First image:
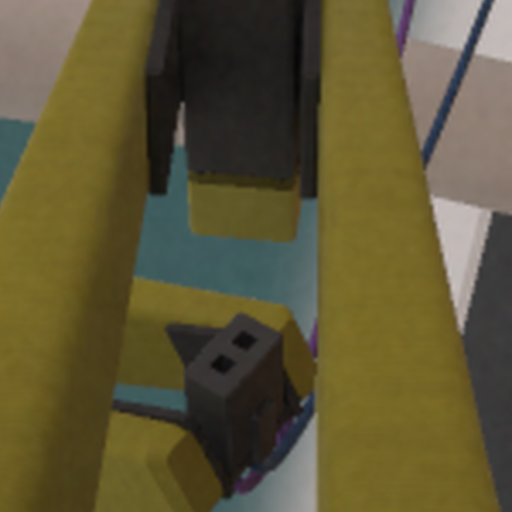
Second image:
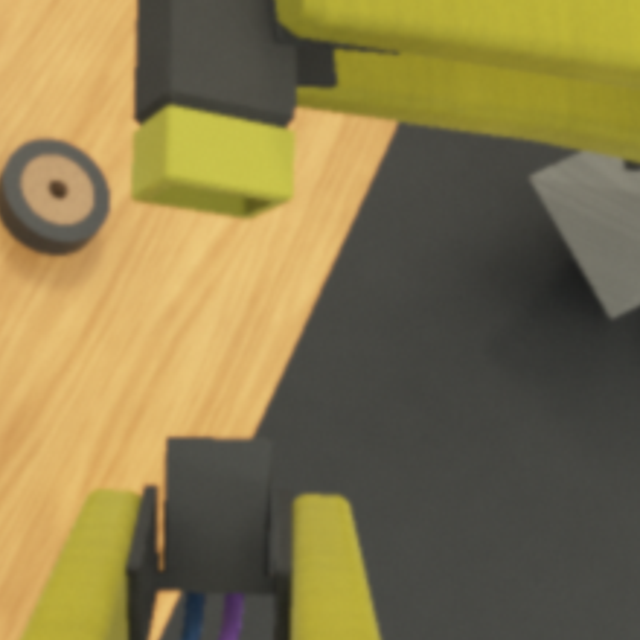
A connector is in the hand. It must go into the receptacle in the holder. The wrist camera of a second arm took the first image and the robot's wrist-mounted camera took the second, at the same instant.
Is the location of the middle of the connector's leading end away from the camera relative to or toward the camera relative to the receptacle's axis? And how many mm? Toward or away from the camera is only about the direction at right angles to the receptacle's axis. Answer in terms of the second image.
Toward, 2 mm
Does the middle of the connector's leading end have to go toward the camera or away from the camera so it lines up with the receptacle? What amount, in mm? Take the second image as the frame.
Away, 2 mm
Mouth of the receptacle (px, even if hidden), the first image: (253, 187)
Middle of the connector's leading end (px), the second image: (219, 439)
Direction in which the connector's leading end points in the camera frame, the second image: [0.03, -1.00, 0.02]
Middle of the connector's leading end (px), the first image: (233, 352)
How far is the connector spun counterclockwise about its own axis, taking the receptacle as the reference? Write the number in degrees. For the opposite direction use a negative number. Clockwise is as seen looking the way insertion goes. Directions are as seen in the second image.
28
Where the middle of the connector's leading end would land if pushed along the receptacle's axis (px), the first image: (226, 189)
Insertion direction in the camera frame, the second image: [0.03, -1.00, 0.02]
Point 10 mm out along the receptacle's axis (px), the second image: (208, 291)
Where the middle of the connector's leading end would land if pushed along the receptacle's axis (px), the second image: (226, 196)
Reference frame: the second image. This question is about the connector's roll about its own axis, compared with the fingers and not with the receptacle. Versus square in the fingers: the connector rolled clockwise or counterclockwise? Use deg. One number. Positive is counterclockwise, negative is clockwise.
0
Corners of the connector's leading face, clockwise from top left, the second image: (165, 435), (272, 438), (272, 443), (169, 440)
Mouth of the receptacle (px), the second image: (211, 201)
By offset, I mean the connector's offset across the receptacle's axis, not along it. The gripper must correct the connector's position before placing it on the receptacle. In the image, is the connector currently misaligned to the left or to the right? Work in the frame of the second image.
To the right
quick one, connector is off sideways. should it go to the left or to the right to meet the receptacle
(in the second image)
to the left
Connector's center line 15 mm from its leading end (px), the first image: (237, 430)
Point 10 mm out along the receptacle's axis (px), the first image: (255, 253)
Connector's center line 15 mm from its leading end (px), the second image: (215, 577)
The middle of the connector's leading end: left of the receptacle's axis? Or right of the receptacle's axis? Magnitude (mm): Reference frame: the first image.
Left, 3 mm
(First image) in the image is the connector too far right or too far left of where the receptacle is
too far left
